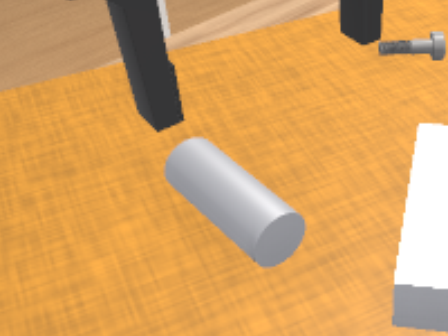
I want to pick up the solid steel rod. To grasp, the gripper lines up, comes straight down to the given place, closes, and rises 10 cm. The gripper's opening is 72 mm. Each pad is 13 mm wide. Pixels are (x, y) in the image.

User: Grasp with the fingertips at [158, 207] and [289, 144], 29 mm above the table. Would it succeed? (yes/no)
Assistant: no
